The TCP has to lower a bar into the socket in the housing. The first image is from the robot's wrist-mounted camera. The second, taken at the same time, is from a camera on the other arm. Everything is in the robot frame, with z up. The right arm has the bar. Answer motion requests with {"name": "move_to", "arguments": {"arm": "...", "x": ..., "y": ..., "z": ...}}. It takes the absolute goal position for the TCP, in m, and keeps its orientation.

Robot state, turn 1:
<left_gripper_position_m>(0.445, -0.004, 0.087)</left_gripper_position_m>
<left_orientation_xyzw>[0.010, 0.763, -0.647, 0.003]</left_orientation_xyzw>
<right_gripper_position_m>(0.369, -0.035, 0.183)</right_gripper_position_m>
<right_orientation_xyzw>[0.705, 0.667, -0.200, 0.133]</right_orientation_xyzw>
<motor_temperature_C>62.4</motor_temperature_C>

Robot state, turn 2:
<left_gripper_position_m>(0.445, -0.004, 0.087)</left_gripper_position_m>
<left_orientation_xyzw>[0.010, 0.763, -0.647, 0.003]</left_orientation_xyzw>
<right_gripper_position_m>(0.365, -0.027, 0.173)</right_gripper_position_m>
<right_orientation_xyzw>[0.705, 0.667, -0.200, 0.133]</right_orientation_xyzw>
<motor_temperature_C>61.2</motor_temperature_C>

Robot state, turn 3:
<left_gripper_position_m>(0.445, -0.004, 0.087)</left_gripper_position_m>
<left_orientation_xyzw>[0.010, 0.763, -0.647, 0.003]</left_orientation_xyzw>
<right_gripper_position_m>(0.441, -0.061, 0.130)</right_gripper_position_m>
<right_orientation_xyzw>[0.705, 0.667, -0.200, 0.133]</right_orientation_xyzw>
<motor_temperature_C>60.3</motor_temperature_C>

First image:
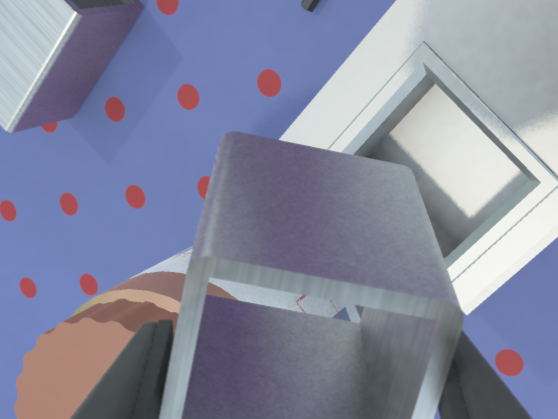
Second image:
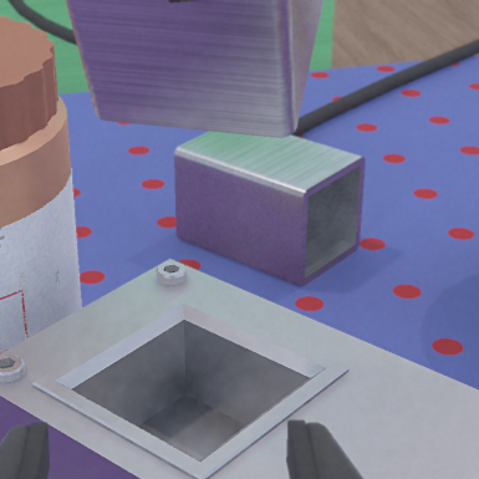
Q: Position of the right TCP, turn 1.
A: (0.369, -0.035, 0.183)
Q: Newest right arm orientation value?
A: [0.705, 0.667, -0.200, 0.133]
